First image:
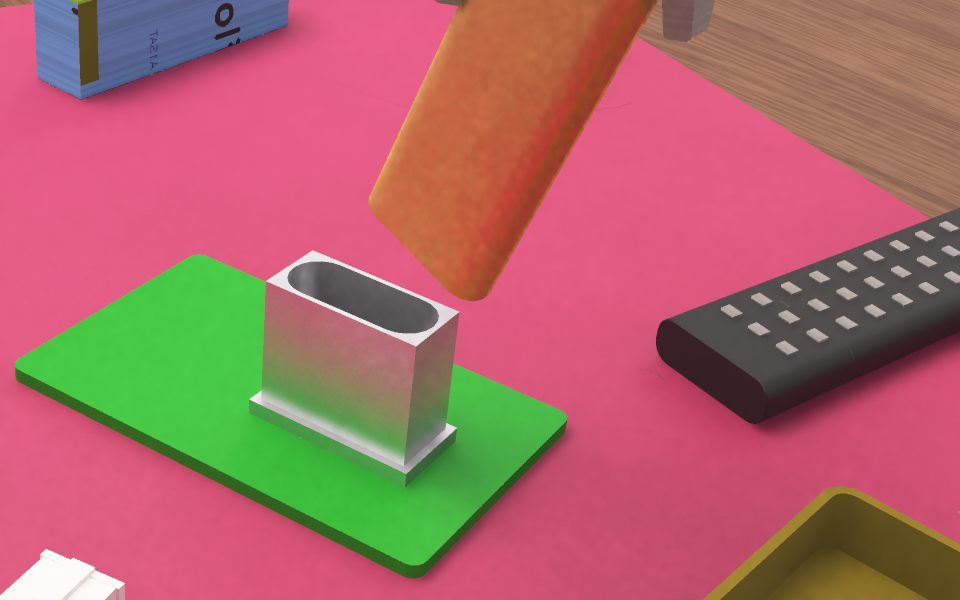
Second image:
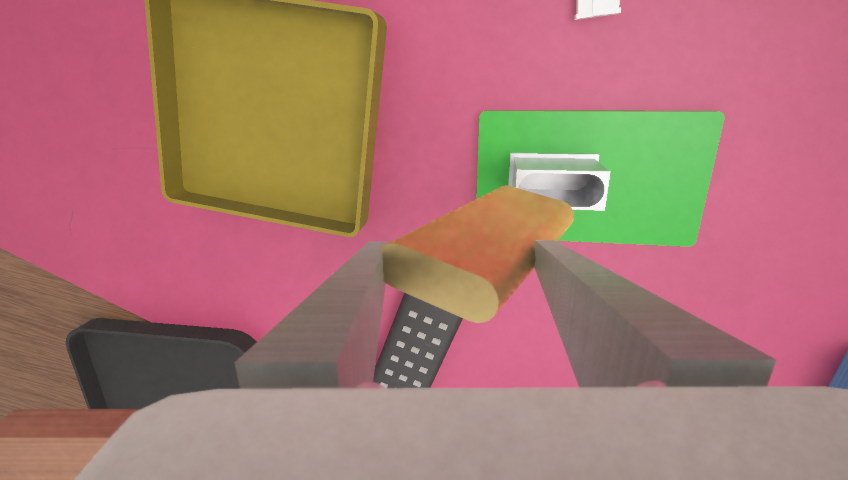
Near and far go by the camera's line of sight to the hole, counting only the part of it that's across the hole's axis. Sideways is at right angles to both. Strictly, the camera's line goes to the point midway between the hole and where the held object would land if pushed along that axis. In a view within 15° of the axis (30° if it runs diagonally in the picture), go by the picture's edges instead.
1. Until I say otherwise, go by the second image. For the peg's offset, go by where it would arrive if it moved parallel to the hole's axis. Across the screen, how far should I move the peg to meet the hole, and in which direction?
14.1 mm to the right
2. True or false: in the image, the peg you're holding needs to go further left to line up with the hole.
False
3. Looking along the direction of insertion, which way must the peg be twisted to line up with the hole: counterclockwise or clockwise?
counterclockwise
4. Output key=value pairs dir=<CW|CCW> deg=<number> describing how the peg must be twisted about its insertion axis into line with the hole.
dir=CCW deg=10
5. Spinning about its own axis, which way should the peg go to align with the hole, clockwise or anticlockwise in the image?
It should go anticlockwise.
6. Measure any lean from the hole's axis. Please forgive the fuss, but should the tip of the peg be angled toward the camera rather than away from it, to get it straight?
Yes
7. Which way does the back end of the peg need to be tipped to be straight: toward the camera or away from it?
The back end needs to be tipped away from the camera.
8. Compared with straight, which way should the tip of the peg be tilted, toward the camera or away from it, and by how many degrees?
Toward the camera, 11°
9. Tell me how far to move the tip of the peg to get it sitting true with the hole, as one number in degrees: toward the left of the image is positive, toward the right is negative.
17°
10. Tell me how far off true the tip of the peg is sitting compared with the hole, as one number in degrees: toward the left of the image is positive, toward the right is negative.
-17°
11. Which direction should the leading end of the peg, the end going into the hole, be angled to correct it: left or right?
left
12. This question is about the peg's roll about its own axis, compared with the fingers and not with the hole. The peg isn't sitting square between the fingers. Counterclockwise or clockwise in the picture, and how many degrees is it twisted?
Clockwise, 11°
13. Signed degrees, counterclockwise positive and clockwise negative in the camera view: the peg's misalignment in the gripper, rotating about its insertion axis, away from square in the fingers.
-11°
